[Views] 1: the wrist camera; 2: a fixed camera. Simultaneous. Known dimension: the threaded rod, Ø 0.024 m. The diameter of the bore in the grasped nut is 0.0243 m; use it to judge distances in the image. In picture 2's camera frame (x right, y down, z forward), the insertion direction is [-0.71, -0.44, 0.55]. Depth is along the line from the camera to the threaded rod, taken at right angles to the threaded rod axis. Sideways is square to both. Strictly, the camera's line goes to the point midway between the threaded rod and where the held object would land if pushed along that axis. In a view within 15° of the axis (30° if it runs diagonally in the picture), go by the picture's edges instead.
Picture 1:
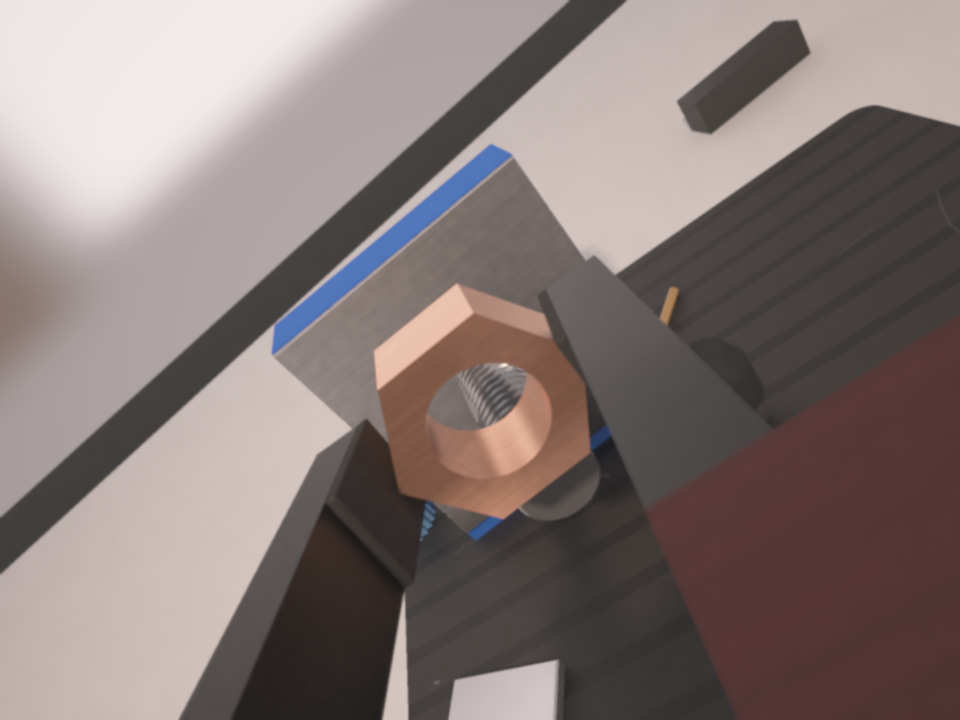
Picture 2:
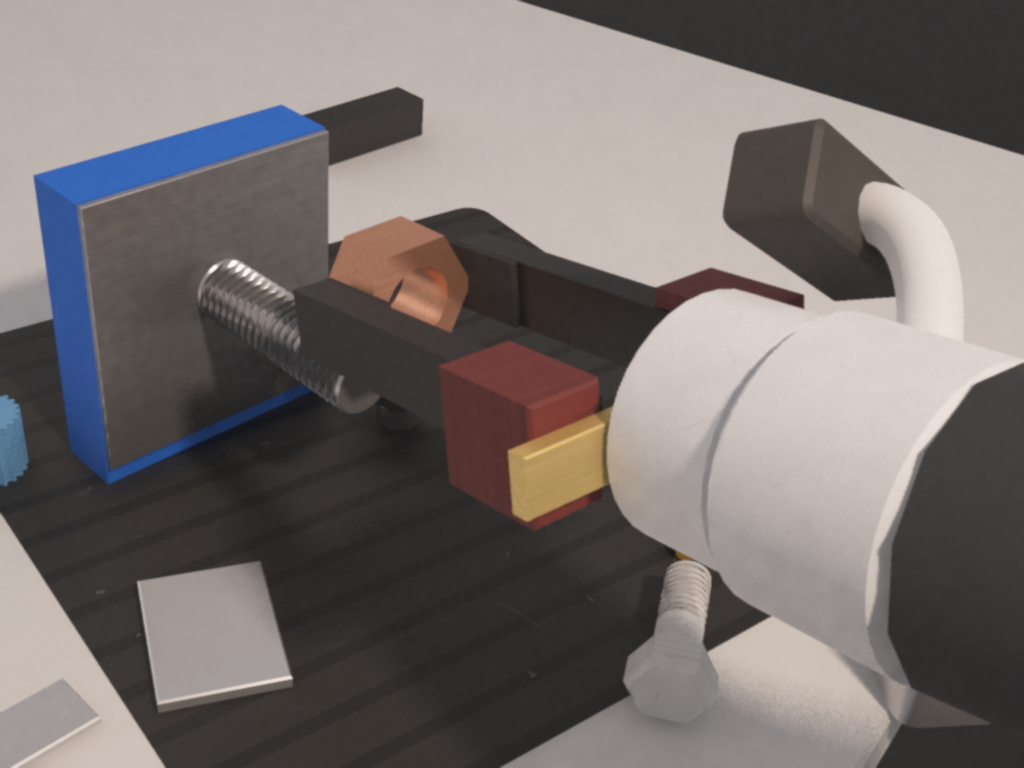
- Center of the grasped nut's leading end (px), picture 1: (471, 380)
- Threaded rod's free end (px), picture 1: (558, 484)
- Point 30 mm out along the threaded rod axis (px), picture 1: (607, 567)
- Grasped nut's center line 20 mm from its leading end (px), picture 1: (489, 422)
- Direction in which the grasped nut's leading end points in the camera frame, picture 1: [-0.17, -0.36, 0.92]
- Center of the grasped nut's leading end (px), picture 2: (374, 281)
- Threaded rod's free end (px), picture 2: (364, 383)
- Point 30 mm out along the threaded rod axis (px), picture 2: (426, 425)
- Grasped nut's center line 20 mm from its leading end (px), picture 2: (416, 303)
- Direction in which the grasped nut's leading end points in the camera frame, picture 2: [-0.70, -0.38, 0.60]
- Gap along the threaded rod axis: 1.9 mm
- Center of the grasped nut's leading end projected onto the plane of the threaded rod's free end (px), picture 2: (370, 279)
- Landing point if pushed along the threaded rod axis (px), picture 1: (469, 377)
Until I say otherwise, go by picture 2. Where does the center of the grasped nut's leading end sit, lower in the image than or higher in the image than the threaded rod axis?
Higher
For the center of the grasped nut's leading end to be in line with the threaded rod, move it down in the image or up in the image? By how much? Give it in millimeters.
Down, 29.2 mm
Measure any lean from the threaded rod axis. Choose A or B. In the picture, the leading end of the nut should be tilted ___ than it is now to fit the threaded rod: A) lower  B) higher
B
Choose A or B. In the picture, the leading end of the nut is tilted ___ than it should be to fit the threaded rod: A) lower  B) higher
A
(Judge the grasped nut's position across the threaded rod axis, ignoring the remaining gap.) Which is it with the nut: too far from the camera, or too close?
Too close to the camera, 26.2 mm.
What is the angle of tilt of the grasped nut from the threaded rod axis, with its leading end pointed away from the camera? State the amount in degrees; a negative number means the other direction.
4.0
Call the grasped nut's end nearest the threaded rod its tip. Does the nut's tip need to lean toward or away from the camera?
It needs to lean toward the camera.
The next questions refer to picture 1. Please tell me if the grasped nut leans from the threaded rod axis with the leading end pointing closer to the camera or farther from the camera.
Farther
